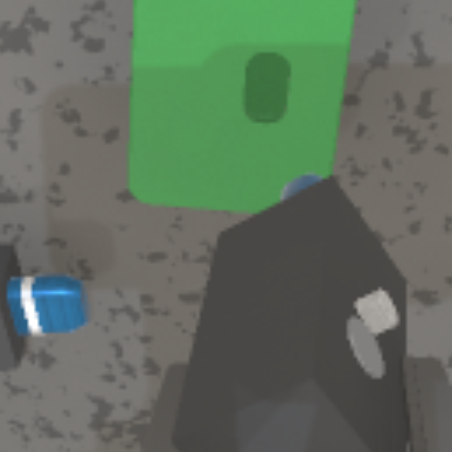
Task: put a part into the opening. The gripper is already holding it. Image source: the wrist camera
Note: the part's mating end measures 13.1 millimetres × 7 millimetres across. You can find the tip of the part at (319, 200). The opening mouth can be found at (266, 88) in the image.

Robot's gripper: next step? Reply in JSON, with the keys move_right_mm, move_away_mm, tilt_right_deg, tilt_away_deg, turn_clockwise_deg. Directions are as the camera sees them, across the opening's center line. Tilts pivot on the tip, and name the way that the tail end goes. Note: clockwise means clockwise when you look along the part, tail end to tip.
{"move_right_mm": -8.7, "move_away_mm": -3.6, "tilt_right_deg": 4, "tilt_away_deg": 3, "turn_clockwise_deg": 39}

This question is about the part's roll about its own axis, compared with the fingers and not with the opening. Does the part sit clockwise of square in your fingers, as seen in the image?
No

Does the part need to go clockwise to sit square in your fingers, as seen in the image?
Yes

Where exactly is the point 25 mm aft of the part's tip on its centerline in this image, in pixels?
(308, 297)

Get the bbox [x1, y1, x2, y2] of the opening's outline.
[242, 52, 290, 123]

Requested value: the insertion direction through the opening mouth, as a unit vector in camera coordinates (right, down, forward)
[-0.02, -0.62, 0.79]

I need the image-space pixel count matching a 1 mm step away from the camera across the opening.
5.3

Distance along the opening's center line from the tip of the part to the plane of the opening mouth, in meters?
0.0283 m

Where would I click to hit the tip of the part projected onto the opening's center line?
(260, 179)

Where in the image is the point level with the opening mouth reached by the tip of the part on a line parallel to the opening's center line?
(318, 108)
